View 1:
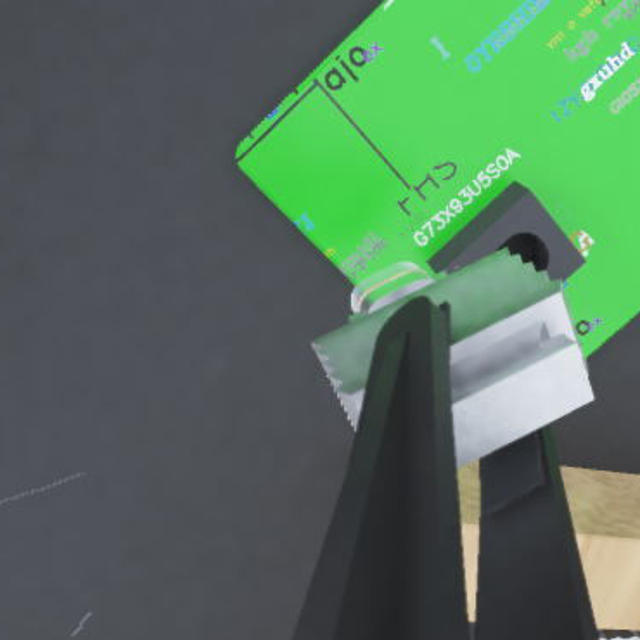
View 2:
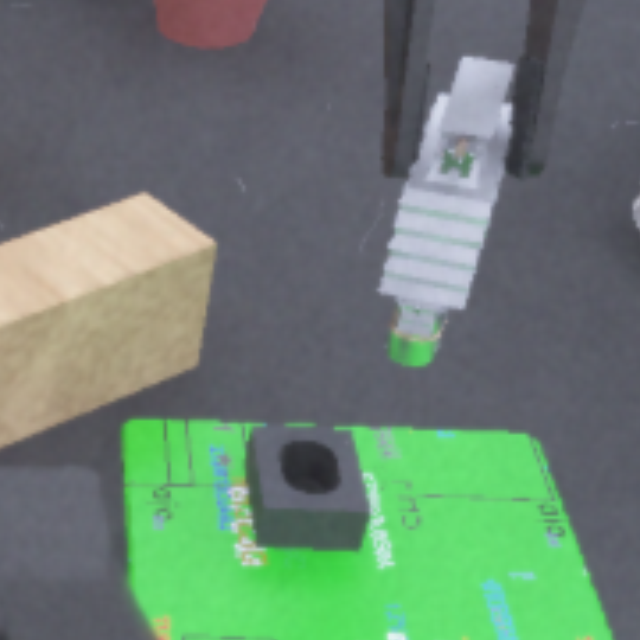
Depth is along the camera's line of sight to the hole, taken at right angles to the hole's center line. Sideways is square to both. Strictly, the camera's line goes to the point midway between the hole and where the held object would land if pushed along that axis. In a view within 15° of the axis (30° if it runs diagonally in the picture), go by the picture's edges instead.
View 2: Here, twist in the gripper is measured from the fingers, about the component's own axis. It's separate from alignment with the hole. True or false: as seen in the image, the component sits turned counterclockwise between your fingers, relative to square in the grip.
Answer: False
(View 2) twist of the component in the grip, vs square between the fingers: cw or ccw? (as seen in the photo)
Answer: cw
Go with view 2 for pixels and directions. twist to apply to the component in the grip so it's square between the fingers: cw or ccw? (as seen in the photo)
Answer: ccw
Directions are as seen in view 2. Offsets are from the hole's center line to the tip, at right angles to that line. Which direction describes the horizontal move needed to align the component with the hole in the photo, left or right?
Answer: Left
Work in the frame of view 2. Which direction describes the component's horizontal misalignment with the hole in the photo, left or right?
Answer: Right
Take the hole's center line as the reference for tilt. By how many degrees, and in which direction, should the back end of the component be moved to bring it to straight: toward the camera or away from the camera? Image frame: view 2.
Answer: 5°, away from the camera
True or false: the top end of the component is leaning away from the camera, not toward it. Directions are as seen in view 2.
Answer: False
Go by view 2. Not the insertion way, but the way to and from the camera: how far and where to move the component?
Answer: 24.7 mm closer to the camera
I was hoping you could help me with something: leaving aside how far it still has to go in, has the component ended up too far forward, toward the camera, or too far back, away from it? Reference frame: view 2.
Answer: back
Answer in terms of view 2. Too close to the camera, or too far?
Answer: Too far.
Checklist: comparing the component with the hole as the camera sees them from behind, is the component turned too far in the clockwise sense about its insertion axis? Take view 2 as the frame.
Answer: Yes
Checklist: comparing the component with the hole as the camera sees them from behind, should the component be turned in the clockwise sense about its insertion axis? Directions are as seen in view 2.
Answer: No
